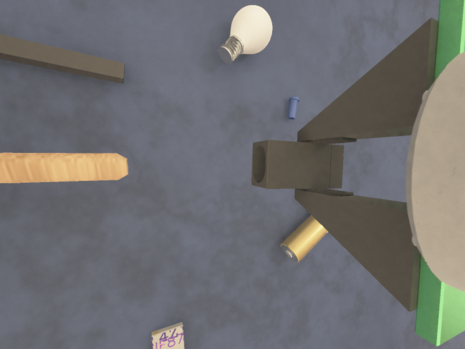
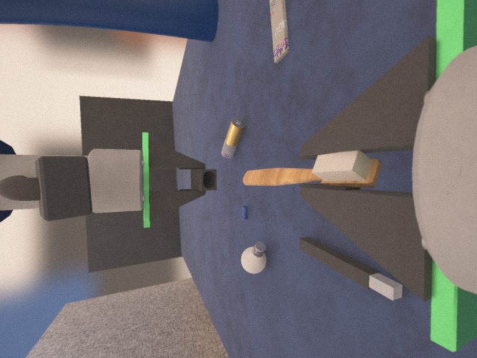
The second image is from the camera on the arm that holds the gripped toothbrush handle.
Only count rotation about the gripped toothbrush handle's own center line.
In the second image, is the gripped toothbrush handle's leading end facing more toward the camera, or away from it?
away
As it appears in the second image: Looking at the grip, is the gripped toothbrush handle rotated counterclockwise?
no
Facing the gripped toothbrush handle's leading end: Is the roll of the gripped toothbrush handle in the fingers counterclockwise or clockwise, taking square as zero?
counterclockwise
